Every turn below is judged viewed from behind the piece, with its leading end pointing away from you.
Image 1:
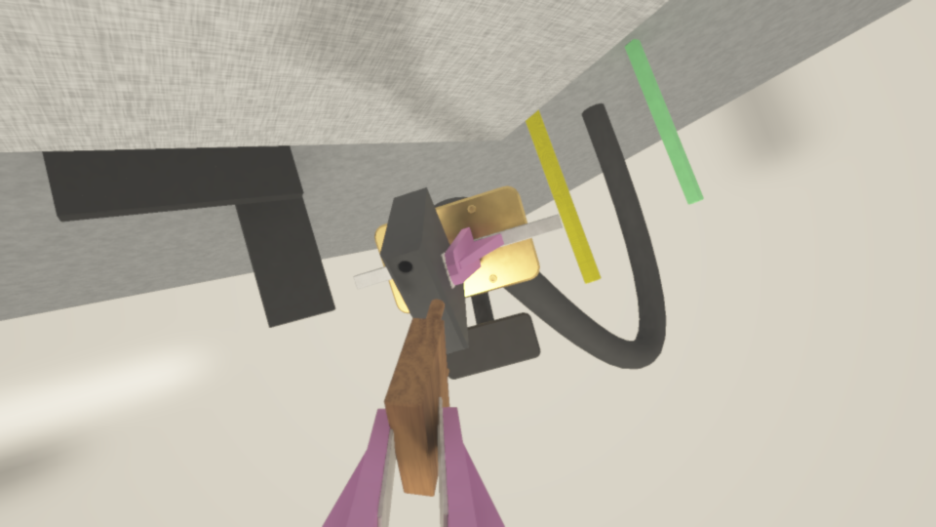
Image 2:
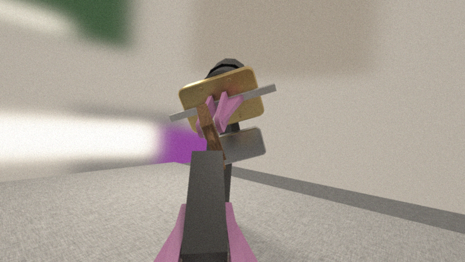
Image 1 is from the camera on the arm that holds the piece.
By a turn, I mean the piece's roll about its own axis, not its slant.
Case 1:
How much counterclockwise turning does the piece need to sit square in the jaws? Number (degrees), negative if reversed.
-5
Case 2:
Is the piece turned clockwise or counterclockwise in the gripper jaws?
Counterclockwise
